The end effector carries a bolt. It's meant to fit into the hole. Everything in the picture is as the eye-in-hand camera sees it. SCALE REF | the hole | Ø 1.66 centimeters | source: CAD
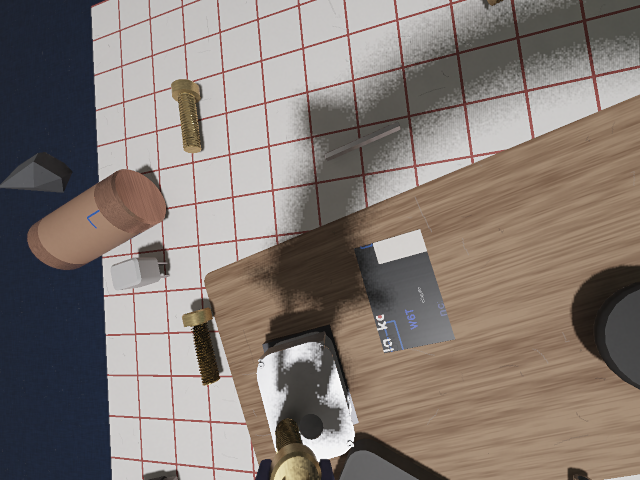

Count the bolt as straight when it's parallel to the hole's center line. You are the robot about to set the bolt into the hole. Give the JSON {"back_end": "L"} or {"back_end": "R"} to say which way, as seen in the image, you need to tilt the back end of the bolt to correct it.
{"back_end": "L"}
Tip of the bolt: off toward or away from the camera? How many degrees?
Away, 10°
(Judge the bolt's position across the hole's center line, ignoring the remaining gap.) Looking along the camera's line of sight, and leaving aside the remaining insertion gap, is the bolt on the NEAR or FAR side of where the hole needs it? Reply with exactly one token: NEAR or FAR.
FAR
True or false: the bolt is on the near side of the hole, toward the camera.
False
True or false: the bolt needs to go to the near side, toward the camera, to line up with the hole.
True
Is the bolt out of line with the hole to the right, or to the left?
left
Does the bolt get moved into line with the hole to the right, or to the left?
right
